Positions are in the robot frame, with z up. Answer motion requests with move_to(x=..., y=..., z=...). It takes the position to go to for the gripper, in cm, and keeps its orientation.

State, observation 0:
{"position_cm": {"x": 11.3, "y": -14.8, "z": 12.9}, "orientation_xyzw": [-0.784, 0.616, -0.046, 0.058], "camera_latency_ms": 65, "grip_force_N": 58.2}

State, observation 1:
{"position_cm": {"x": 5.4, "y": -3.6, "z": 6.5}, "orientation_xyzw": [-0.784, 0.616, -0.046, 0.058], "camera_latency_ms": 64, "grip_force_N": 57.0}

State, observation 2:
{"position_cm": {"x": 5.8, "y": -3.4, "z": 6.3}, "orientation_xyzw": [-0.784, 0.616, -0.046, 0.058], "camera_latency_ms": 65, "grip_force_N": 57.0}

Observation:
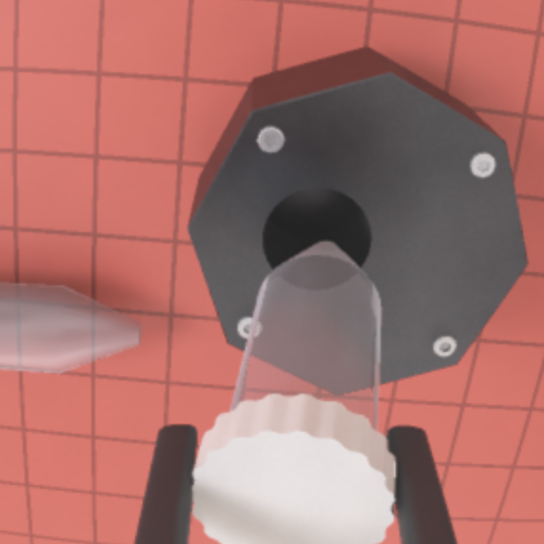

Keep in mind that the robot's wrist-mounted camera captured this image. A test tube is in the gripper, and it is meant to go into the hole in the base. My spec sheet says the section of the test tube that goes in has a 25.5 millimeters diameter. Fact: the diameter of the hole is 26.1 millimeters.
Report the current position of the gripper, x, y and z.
{"x": 5.8, "y": -3.4, "z": 6.3}
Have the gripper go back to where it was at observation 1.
move_to(x=5.4, y=-3.6, z=6.5)
